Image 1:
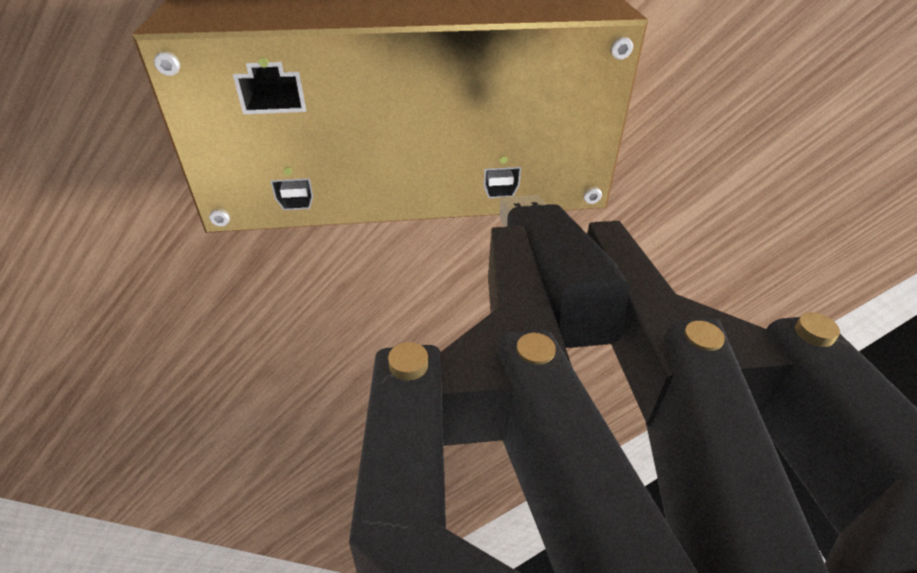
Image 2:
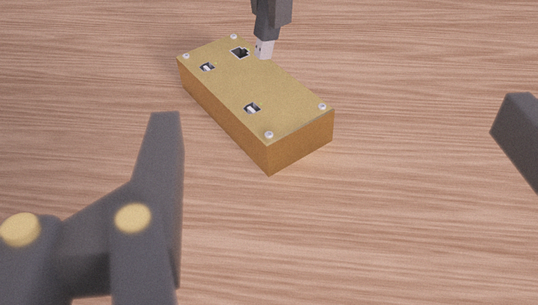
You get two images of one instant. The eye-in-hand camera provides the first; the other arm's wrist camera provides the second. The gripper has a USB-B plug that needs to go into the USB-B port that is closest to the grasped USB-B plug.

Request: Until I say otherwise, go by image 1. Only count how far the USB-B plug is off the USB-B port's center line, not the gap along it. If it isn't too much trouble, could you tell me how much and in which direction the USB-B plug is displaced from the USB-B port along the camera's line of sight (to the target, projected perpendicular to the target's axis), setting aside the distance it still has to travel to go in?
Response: 12 mm toward the camera

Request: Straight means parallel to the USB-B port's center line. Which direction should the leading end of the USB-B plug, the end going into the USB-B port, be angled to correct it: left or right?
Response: right

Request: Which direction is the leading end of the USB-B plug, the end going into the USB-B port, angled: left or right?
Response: left

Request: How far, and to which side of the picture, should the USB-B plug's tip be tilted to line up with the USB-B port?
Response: 7° to the right

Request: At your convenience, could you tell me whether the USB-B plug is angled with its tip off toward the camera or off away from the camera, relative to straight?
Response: Away

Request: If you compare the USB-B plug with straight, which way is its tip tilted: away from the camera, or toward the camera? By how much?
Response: Away from the camera, 13 degrees
